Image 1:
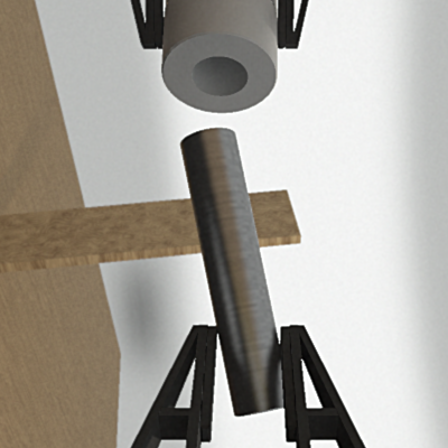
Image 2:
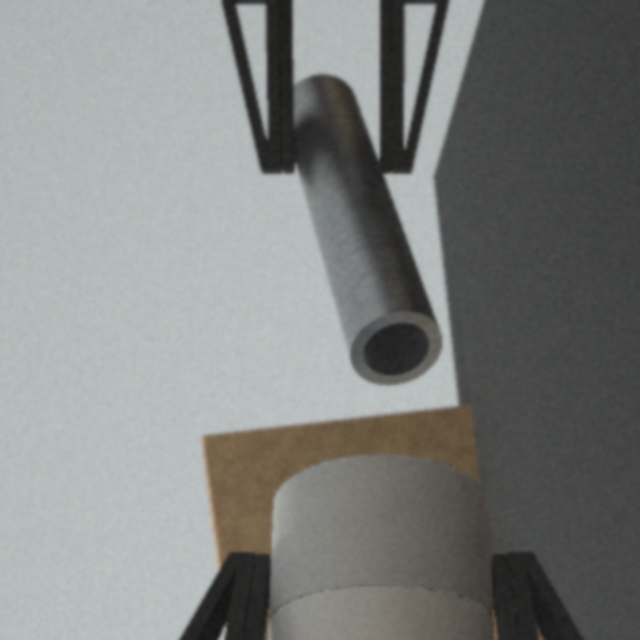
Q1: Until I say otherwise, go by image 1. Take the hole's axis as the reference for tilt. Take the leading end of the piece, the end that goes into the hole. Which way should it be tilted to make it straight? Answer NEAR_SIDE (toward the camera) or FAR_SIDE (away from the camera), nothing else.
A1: FAR_SIDE
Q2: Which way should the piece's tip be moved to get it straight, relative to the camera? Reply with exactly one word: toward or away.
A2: away
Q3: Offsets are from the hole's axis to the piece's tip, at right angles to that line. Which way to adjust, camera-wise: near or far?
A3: Far.
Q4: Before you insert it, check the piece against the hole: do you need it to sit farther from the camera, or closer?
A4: Farther
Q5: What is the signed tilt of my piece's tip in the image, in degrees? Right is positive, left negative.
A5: -13°
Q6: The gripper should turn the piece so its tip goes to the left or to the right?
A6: So the tip goes to the right.
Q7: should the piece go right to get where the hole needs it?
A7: yes
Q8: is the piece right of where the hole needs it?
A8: no
